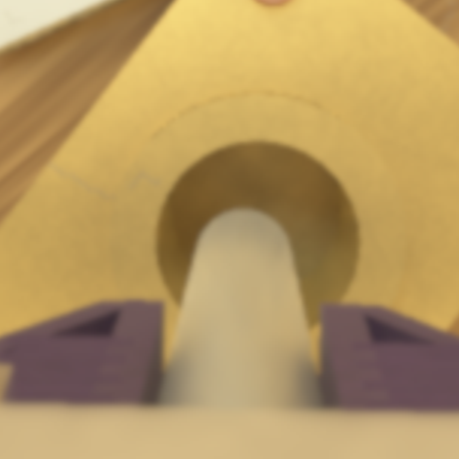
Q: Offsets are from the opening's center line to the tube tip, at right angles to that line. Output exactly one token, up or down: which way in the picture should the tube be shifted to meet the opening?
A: up
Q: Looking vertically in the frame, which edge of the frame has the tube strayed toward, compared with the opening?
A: The bottom edge
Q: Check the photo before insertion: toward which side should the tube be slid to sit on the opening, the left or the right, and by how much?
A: The right, 1.2 mm
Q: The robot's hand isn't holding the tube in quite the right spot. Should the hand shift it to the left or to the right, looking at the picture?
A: It should shift it to the right.
